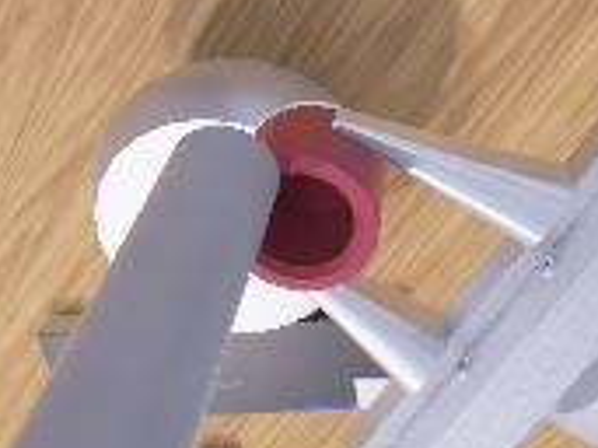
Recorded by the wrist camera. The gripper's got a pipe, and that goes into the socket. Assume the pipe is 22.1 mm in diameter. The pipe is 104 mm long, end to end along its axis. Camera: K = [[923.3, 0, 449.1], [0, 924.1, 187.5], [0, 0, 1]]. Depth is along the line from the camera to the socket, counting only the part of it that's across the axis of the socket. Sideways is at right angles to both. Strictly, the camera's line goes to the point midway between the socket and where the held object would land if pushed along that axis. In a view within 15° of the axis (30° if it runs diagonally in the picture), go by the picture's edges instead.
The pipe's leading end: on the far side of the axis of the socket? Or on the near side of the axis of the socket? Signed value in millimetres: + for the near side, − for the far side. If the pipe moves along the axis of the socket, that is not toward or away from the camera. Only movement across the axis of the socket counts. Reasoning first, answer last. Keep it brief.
Leading end at (224, 173), socket at (300, 226)
Gap along the axis ≈ 0.9 mm
Pushed straight in, it lands at (225, 171)
Its miss has a component of 26.7 px to the near side
Scale that way ≈ 4.24 px/mm
Offset = 26.7 / 4.24 = 6.3 mm
Final answer: 6.3
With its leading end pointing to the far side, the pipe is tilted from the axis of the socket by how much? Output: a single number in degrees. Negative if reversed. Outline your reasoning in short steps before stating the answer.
If it were straight, the pipe would be seen about 29° from end-on
It's seen about 33° from end-on
Its tail end leans 33 - 29 = 4° to the far side, so its leading end points to the near side
Final answer: -4
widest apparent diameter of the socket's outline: 109 px
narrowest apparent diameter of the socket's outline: 92 px
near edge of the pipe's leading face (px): (239, 128)
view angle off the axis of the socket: 31°
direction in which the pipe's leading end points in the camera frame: [0.01, -0.52, 0.85]
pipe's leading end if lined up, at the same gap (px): (299, 228)
